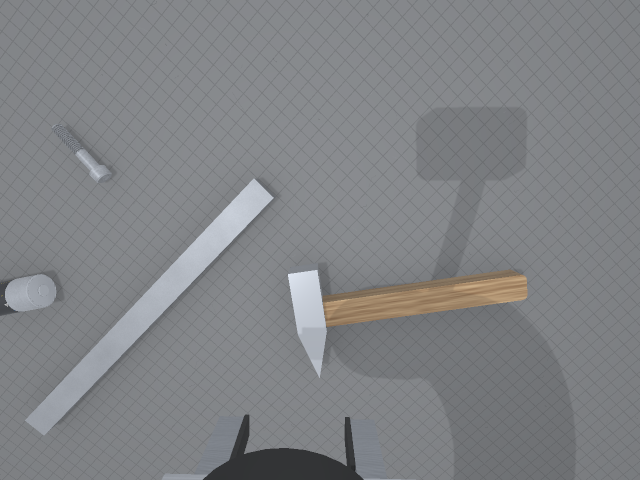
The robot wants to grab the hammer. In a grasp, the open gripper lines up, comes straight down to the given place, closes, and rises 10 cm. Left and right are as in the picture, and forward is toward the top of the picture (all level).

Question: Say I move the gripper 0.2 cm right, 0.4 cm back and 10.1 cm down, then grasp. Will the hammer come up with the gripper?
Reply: Yes.

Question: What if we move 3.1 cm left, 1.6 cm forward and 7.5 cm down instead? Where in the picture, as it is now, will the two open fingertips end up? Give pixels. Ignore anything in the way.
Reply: [228, 330] and [294, 331]

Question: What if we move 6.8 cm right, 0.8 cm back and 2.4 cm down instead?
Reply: [376, 408] and [459, 409]
